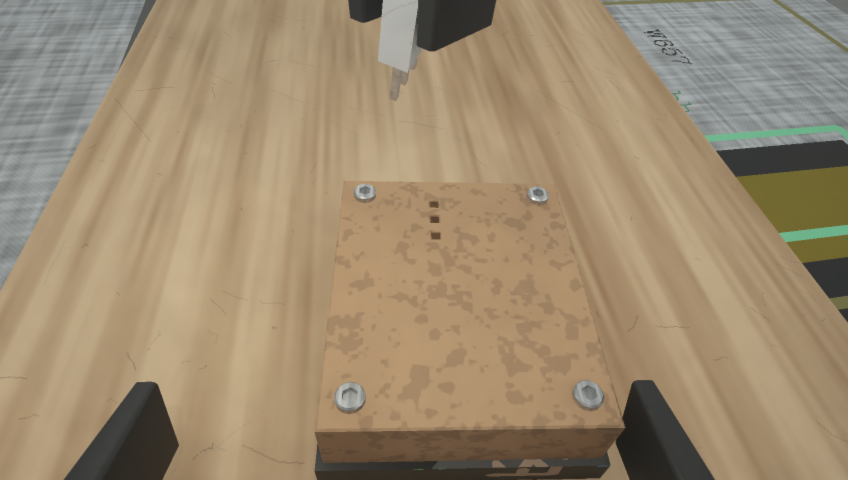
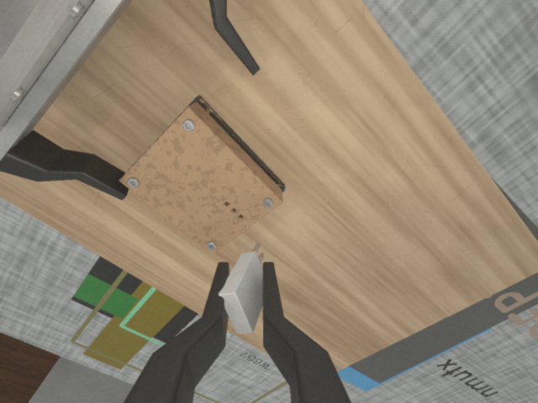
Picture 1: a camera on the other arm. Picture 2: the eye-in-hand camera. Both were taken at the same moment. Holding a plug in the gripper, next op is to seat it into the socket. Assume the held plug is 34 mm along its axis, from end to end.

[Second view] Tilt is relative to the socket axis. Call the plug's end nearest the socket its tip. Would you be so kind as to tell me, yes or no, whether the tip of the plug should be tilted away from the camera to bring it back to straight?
No
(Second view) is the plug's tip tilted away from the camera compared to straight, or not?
yes
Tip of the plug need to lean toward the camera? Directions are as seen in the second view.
Yes
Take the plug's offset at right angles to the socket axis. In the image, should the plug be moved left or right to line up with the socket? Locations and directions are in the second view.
Left
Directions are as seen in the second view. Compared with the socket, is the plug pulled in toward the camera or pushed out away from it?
Pushed out
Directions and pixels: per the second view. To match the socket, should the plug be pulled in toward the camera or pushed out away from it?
Pulled in
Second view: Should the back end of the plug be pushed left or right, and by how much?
Right, 14°
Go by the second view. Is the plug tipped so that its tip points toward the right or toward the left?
Its tip points toward the right.
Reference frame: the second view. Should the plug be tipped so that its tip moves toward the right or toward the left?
Its tip should move toward the left.
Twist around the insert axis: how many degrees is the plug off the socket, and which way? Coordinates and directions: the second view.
21°, clockwise
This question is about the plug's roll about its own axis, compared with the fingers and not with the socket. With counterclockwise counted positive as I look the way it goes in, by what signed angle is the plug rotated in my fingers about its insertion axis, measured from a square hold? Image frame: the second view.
20°
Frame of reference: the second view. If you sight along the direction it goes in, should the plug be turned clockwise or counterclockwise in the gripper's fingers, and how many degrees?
Clockwise, 20 degrees
